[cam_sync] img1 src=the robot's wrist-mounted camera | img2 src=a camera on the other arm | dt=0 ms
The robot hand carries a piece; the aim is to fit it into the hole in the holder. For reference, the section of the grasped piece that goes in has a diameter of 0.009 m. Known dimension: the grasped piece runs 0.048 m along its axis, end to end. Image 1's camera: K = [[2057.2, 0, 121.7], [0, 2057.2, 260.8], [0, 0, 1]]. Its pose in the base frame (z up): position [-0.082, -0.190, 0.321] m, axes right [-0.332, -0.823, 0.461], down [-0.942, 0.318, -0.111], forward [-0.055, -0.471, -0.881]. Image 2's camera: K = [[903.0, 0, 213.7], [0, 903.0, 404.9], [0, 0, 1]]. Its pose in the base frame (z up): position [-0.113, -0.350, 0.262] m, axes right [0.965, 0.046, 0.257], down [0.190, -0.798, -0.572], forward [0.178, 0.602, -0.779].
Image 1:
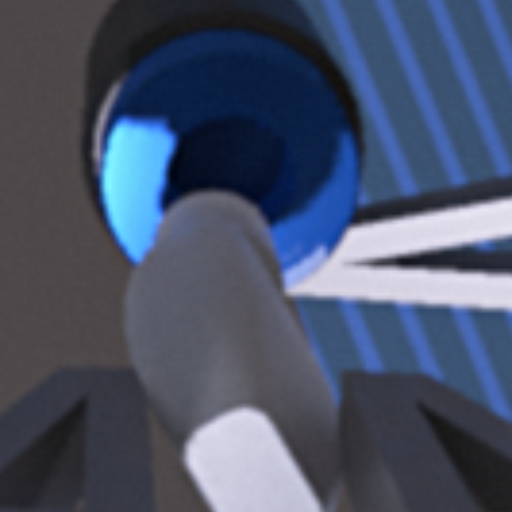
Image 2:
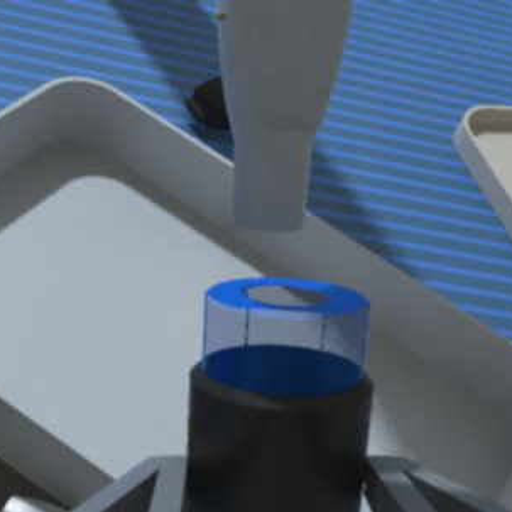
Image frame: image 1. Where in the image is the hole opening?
(230, 180)
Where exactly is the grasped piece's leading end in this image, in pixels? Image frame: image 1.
(211, 250)
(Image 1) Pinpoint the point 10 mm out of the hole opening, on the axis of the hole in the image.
(237, 212)
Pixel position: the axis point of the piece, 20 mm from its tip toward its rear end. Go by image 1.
(225, 326)
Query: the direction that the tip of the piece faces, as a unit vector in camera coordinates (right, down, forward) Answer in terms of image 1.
[0.00, -0.25, 0.97]
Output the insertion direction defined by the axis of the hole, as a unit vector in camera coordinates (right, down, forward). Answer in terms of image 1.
[0.00, -0.27, 0.96]
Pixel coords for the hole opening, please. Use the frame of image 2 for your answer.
(287, 295)
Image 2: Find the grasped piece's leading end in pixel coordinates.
(266, 225)
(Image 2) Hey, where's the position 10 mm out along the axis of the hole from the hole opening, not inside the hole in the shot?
(293, 211)
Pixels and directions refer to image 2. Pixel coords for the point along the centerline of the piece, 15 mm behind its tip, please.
(277, 94)
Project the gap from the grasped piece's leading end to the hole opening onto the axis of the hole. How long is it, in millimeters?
8 mm
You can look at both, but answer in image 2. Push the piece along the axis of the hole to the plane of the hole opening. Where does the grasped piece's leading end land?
(262, 289)
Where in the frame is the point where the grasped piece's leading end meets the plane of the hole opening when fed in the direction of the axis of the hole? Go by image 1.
(206, 223)
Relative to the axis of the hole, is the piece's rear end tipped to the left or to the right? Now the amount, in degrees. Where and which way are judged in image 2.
Right, 1°
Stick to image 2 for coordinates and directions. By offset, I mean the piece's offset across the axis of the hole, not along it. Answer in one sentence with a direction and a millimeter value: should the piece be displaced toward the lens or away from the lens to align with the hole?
It should be displaced 2 mm toward the lens.
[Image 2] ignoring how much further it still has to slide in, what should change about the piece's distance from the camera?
make it closer
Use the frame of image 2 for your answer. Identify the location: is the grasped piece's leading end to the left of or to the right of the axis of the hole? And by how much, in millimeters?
Left, 3 mm
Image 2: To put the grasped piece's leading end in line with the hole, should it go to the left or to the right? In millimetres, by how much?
Right, 3 mm
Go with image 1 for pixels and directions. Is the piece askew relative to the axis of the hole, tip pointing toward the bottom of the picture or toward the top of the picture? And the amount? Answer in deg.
Down, 1°
